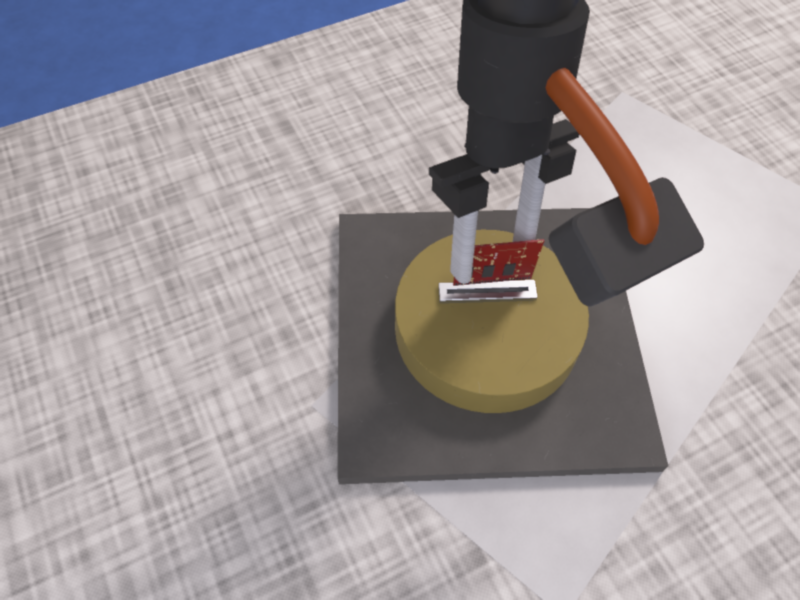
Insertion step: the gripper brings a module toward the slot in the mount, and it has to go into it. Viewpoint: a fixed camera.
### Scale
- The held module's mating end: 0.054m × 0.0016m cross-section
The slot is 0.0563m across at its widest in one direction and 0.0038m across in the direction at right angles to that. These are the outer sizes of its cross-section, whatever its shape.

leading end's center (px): (492, 281)
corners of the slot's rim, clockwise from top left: (446, 288), (528, 286), (529, 291), (447, 293)
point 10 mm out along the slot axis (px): (489, 281)
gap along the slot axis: 6 mm
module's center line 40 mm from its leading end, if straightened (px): (499, 247)
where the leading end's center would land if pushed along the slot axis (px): (490, 286)
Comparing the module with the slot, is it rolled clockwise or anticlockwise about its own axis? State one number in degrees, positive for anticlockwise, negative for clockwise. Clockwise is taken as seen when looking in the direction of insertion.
4.2
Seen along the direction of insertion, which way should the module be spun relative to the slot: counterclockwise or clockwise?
It should be spun clockwise.
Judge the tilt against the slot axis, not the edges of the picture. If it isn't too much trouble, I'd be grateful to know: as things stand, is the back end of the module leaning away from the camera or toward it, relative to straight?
Toward
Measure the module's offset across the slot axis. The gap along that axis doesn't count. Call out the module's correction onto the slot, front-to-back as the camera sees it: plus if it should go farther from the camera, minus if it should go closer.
-3 mm
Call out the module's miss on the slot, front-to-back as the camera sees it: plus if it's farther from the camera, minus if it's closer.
+3 mm
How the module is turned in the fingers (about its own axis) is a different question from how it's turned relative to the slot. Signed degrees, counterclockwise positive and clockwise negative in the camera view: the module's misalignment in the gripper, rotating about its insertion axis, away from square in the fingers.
-22.4°
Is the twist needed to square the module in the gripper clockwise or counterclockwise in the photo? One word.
counterclockwise
